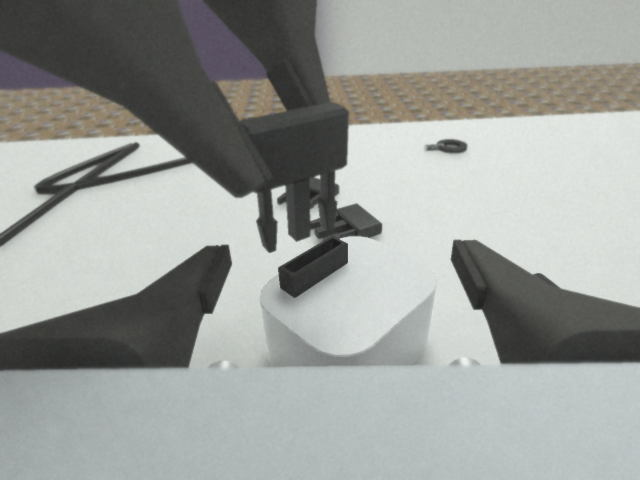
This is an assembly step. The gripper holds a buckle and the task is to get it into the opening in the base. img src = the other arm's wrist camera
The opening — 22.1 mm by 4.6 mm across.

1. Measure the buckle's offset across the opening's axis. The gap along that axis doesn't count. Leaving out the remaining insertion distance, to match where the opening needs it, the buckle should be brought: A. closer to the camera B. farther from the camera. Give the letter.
B
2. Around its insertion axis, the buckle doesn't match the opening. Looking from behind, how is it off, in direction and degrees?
Clockwise by 11°
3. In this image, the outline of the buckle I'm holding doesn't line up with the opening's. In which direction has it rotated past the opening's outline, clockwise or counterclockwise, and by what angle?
Clockwise, 11°.
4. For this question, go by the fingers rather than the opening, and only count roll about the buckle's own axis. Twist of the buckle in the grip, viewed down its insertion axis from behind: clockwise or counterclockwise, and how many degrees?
Clockwise 27°
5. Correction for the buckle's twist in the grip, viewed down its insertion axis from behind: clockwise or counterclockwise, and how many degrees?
Counterclockwise 27°
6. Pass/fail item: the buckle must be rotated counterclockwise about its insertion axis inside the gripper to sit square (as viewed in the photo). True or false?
True
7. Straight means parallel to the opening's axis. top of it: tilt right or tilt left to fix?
left
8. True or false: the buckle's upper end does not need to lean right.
true
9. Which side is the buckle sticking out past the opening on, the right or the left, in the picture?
left
